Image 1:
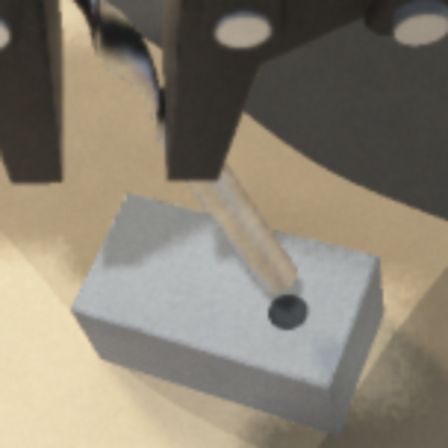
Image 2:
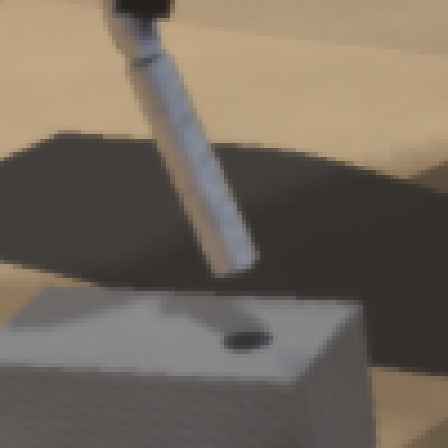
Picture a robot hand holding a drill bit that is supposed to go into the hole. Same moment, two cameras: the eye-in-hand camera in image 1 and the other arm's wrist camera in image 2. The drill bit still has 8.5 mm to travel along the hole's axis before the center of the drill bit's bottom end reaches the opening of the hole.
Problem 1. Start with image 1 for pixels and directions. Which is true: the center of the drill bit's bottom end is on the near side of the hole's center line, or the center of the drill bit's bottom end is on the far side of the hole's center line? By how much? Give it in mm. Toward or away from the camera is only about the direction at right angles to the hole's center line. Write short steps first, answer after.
Image 1: leading end at x=280, y=278, hole at x=288, y=312
Image 2: leading end at x=237, y=269, hole at x=247, y=340
Let g be the gap along the axis, d the offset away from image 1's camera, and s the offset to the right in image 1
s ≈ 0.1 mm
In image 1 it looks 4.7 mm out along the axis: 0.47 g + 0.88 d = 4.7
In image 2 it looks 8.2 mm out along the axis: 0.92 g + 0.39 d + 0.05 s = 8.2
Solving: g = 8.6 mm, d = 0.8 mm
=> far side, 0.8 mm
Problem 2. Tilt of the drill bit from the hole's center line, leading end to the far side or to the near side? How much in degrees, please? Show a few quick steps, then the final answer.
Leading end at x=280, y=278
50 mm back along its center line: x=99, y=18
If it were straight, that would be at x=221, y=42
The difference has a component of 73.9 px to the far side
At about 7.08 px/mm, that's 73.9 / 7.08 = 10.4 mm
Its rear end leans asin(10.4 / 50) = 12° that way, so its leading end points to the near side
=> near side, 12°
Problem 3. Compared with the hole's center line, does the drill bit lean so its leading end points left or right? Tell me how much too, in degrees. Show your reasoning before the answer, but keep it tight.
Leading end at x=280, y=278
50 mm back along its center line: x=99, y=18
If it were straight, that would be at x=221, y=42
The difference has a component of 116.7 px left
At about 9.53 px/mm, that's 116.7 / 9.53 = 12.2 mm
Its rear end leans asin(12.2 / 50) = 14° that way, so its leading end points right
=> right, 14°
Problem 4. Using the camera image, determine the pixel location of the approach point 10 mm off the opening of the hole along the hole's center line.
x=279, y=279
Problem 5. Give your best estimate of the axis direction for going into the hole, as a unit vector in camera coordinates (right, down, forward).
[0.24, 0.48, 0.85]
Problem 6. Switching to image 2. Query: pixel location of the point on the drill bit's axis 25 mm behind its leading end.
x=149, y=65
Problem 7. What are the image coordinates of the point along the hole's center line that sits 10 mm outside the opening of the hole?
x=236, y=260
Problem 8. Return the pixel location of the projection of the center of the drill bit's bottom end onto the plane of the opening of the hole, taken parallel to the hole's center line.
x=246, y=338
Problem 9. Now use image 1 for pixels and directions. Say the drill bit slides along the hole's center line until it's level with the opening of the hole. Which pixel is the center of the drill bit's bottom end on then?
x=287, y=307
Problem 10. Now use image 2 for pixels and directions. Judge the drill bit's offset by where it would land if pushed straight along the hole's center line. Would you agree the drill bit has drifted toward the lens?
No
